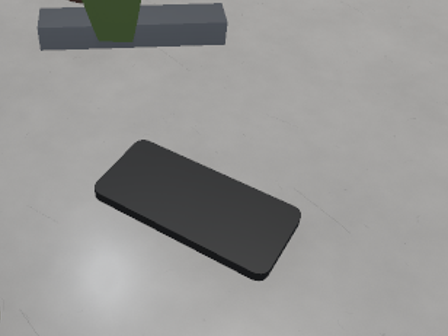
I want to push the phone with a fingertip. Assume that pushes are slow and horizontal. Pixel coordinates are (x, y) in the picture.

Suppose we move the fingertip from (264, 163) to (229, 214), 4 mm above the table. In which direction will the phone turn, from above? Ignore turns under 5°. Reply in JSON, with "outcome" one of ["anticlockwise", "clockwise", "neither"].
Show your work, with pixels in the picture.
In the picture, it goes mostly down.
The center of mass is at (195, 203).
The push's line passes right of the center of mass.
Pushing down, right of the center of mass, turns it clockwise.
Answer: {"outcome": "clockwise"}
